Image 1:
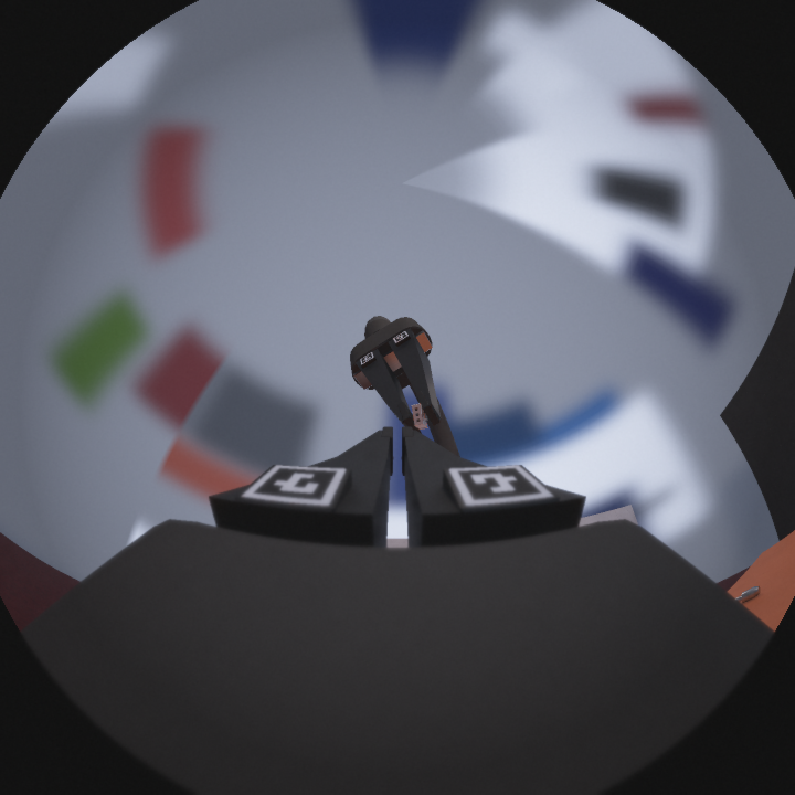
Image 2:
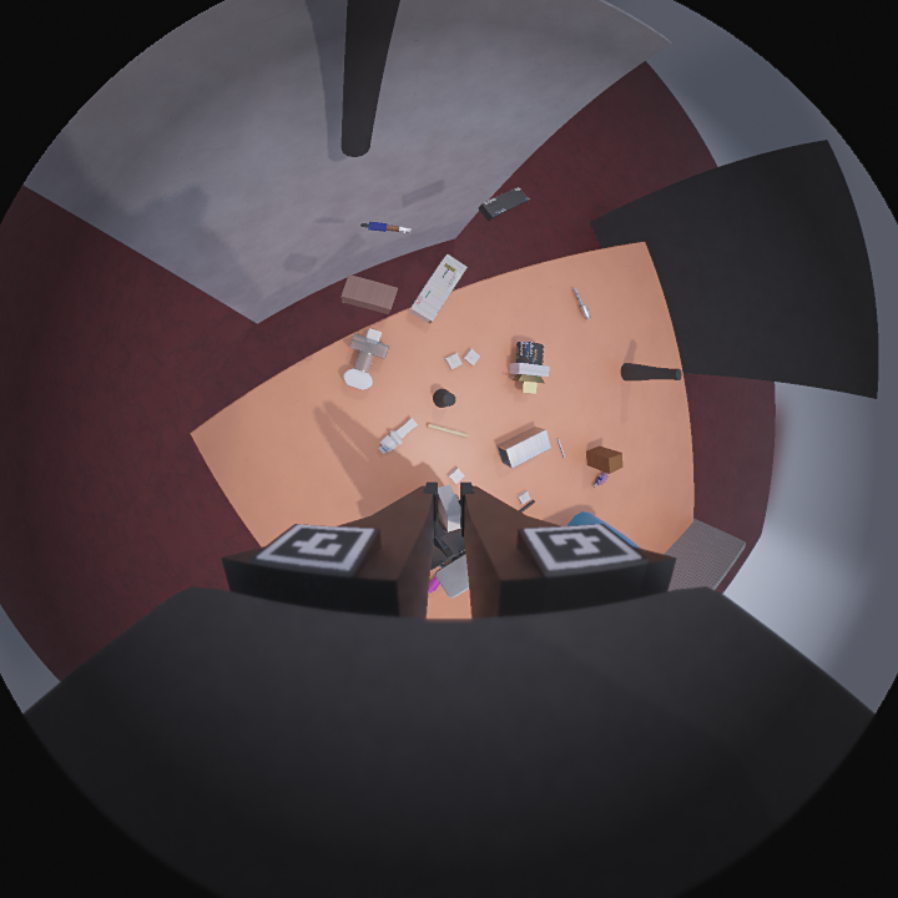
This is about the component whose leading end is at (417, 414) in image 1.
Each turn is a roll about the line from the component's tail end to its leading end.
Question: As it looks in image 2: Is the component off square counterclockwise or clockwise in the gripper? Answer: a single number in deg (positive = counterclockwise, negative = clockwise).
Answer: +20
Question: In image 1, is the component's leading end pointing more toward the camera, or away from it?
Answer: toward
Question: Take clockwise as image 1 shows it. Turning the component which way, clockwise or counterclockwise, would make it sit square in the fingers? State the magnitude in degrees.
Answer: counterclockwise, 20 degrees
